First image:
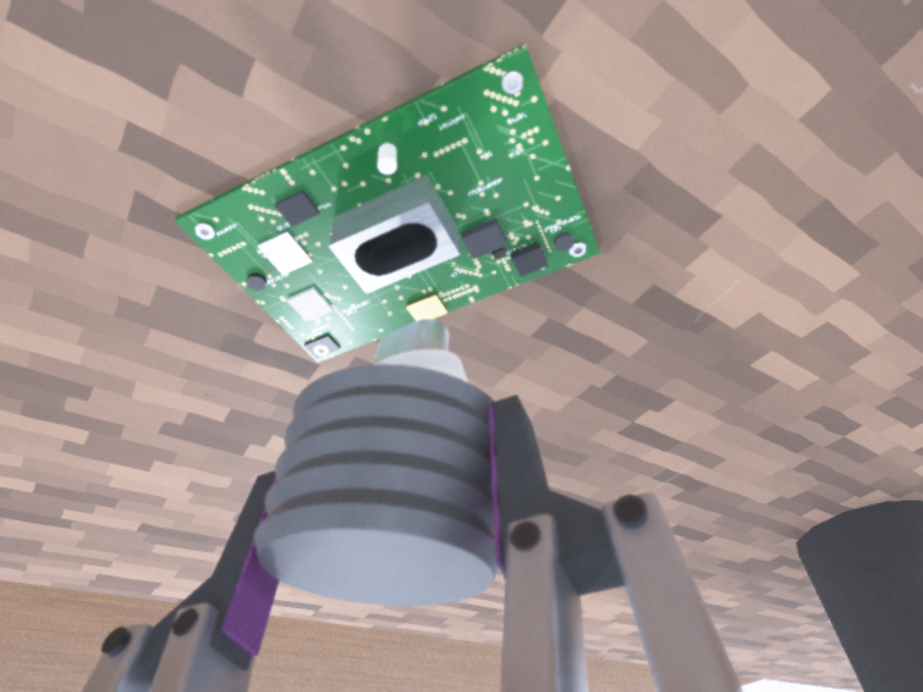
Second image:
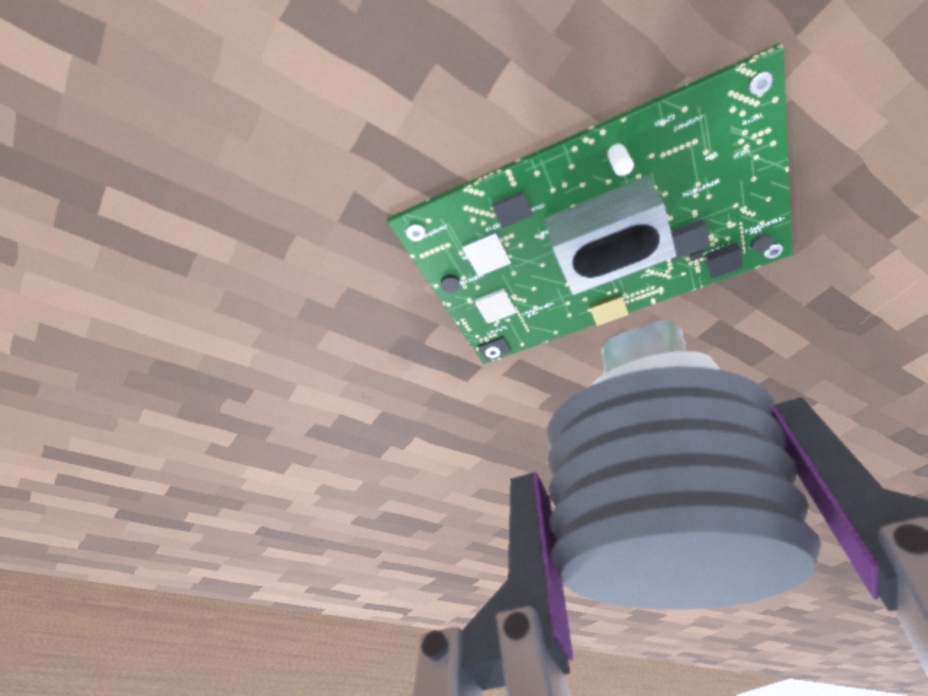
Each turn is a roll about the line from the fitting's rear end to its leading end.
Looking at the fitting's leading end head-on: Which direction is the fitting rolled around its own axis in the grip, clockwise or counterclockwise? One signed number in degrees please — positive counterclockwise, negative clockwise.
-14
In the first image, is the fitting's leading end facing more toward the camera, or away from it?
away
